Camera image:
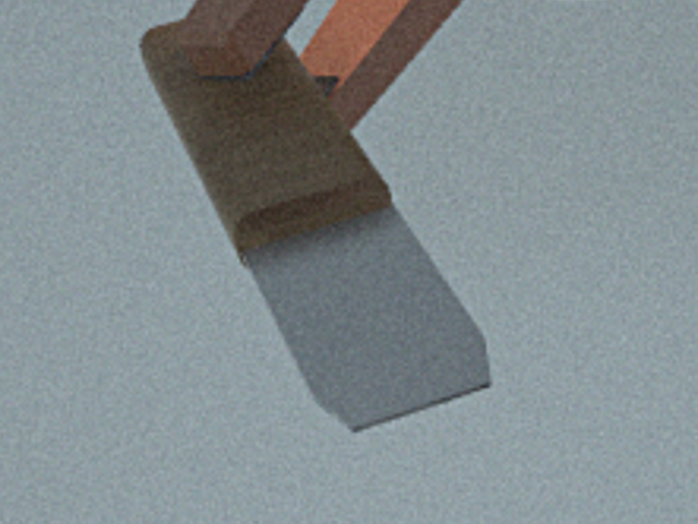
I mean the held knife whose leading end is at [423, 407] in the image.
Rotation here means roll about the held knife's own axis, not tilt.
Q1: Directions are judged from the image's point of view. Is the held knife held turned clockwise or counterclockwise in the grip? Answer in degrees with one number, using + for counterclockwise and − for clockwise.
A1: -16
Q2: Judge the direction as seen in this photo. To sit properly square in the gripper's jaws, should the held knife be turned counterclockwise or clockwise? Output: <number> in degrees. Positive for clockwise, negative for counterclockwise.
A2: -16
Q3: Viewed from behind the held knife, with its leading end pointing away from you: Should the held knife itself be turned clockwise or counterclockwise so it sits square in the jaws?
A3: Clockwise
